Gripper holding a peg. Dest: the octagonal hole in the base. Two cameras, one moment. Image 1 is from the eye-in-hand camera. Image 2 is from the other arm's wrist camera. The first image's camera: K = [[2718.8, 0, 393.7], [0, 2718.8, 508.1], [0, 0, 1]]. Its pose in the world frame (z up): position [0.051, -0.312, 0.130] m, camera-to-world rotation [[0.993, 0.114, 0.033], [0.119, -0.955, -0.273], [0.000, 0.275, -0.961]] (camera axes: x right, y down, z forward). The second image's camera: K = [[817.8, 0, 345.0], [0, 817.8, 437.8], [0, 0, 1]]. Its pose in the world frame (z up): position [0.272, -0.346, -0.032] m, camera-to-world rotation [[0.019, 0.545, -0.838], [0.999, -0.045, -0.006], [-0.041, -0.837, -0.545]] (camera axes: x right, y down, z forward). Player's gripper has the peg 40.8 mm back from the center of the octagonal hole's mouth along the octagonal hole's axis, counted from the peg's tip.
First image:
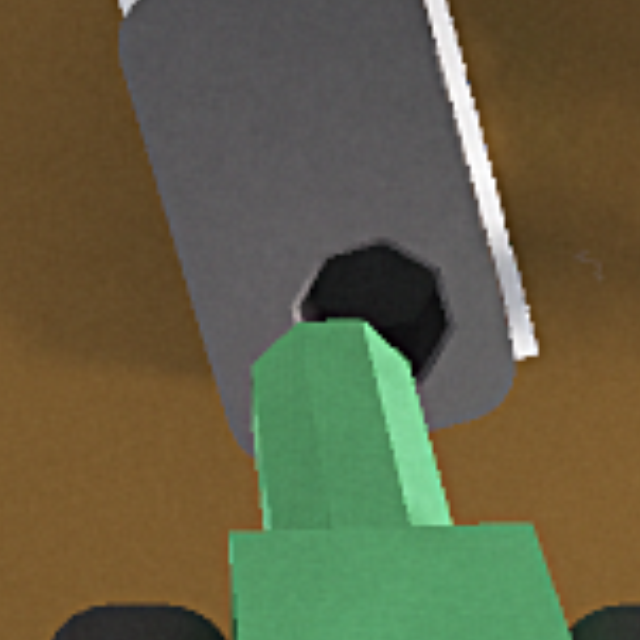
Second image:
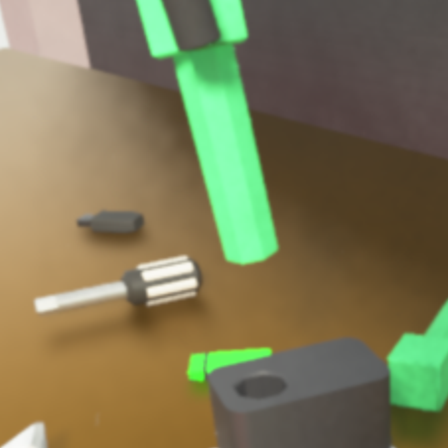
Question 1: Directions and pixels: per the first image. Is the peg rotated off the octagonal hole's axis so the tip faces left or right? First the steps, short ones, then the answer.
Tip at [330, 394]
30 mm back along its center line: [354, 524]
If it were straight, that would be at [321, 482]
The difference has a component of 32.4 px right
At about 12.35 px/mm, that's 32.4 / 12.35 = 2.6 mm
Its tail end leans asin(2.6 / 30) = 5° that way, so its tip points left
Final answer: left
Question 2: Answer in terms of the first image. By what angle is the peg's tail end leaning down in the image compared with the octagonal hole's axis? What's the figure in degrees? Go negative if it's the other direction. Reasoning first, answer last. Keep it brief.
Tip at [330, 394]
30 mm back along its center line: [354, 524]
If it were straight, that would be at [321, 482]
The difference has a component of 43.6 px down in the image
At about 11.88 px/mm, that's 43.6 / 11.88 = 3.7 mm
Its tail end leans asin(3.7 / 30) = 7° that way, so its tip points up in the image
Final answer: 7
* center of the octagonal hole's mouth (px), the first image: [373, 318]
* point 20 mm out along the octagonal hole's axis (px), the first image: [372, 360]
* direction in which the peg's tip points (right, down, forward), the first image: [-0.09, -0.39, 0.92]
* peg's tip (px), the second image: [251, 250]
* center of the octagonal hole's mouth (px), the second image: [261, 384]
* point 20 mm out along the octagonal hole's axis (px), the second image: [254, 324]
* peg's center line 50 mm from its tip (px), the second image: [205, 60]
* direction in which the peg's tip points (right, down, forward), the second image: [0.15, 0.77, 0.62]
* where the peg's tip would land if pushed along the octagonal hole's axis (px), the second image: [265, 378]
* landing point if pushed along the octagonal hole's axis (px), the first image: [338, 304]
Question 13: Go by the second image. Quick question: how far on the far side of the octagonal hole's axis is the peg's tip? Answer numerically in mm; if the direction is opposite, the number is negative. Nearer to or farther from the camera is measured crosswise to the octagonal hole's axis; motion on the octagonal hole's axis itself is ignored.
3.7
